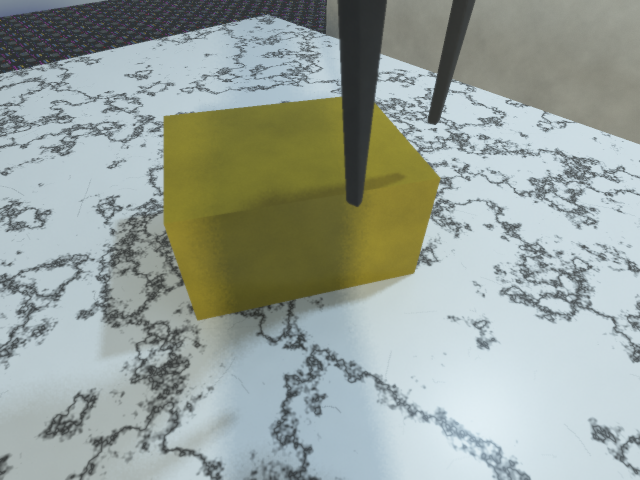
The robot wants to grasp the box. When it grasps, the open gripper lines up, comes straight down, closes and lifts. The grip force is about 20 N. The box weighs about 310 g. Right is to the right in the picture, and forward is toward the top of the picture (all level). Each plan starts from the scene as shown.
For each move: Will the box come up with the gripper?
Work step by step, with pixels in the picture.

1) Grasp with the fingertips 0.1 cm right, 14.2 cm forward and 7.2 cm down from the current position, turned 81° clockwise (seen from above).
Open fingertips: (320, 130) and (406, 151)
Their height above the table: 3.3 cm
Way in: clear.
Between the pads: nothing. They close 0.8 cm to the side of it.
Answer: No

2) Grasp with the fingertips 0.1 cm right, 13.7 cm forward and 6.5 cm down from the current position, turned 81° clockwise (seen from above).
Open fingertips: (320, 125) and (409, 146)
Their height above the table: 4.1 cm
Way in: clear.
Between the pads: nothing. They close 0.3 cm to the side of it.
Answer: No
